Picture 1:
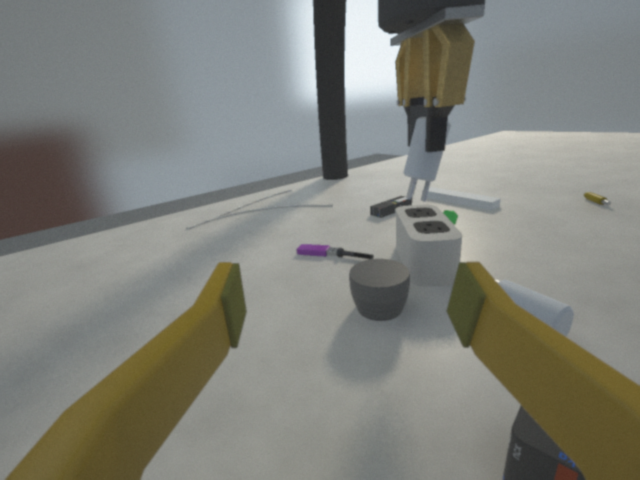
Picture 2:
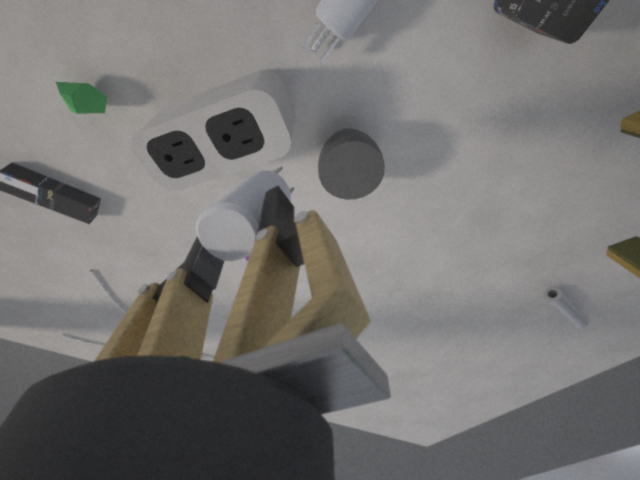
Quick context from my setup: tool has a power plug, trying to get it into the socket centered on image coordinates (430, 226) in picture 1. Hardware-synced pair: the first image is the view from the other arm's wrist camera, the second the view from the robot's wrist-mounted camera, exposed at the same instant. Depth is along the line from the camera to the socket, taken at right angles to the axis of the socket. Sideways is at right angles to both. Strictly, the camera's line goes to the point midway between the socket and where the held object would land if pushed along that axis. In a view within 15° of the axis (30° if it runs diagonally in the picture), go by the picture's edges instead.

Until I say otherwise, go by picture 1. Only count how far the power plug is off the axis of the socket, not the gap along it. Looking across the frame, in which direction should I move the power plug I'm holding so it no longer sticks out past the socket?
To the right.
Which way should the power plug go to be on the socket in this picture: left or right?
right
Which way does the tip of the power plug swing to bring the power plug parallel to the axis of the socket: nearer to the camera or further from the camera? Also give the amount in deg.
further, 10°
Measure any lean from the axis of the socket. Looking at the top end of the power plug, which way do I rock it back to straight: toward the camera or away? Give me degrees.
Toward the camera, 10°
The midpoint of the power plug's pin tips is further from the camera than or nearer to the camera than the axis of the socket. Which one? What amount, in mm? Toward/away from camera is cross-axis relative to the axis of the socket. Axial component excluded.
nearer, 25.8 mm
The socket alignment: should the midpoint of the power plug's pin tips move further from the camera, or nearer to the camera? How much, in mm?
further, 25.8 mm
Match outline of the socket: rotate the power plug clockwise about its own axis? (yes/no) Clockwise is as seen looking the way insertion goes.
yes
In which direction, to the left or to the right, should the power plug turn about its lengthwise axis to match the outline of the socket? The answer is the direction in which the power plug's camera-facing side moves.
left
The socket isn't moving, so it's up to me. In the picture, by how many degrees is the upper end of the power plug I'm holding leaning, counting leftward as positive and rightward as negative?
-14°
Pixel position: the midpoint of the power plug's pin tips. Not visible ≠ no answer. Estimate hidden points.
[412, 198]
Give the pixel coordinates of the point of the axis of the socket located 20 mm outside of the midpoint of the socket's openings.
[431, 205]
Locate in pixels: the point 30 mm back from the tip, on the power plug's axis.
[422, 162]
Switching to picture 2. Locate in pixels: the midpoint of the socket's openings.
[235, 135]
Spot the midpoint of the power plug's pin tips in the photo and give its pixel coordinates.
[276, 183]
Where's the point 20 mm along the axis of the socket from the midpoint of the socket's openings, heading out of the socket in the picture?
[228, 149]
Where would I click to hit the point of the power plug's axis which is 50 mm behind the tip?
[239, 221]
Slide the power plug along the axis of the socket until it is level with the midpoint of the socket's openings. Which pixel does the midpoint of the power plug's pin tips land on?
[281, 154]
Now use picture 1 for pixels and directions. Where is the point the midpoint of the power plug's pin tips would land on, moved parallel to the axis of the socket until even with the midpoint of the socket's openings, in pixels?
[412, 237]
